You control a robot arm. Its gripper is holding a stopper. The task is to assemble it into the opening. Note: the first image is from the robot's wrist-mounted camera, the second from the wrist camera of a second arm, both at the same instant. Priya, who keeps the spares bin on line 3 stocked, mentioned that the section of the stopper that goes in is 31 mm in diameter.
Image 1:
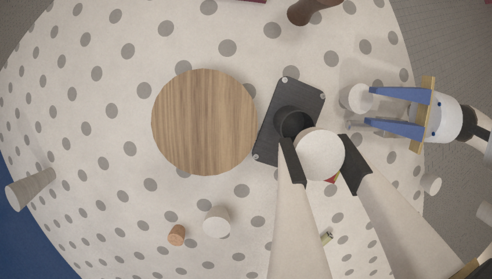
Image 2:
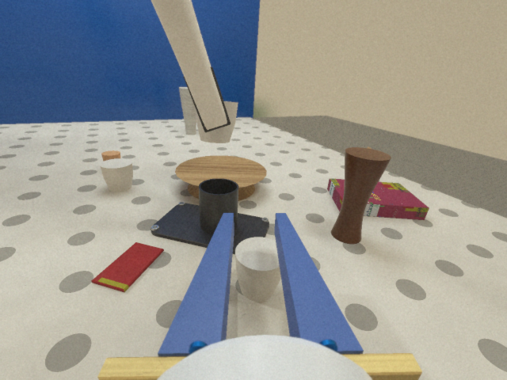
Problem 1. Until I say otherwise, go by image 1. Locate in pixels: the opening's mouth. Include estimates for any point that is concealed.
(298, 128)

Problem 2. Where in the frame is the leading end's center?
(309, 143)

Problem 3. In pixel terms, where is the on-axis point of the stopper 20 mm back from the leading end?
(316, 151)

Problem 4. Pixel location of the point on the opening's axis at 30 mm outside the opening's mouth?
(308, 136)

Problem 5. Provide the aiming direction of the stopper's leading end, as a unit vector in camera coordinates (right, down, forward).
[0.07, -0.22, 0.97]

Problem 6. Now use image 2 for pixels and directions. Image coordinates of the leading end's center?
(215, 140)

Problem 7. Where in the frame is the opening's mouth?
(218, 186)

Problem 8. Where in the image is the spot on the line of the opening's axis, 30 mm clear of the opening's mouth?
(218, 153)

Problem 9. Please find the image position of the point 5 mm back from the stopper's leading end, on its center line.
(215, 134)

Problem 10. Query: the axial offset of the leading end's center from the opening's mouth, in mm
39.5

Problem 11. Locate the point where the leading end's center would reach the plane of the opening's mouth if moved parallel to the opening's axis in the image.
(215, 184)

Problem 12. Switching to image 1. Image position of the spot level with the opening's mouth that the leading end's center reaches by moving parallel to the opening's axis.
(295, 131)

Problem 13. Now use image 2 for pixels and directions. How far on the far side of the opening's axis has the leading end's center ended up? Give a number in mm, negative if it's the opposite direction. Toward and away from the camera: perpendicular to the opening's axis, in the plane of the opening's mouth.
2.4

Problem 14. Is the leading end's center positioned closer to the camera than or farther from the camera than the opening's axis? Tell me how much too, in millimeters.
2.4 mm farther

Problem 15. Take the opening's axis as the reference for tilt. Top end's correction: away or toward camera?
toward

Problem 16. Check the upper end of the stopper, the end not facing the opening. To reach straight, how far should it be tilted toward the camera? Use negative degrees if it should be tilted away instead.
6°

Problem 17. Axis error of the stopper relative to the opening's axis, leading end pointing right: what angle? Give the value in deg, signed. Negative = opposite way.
-3
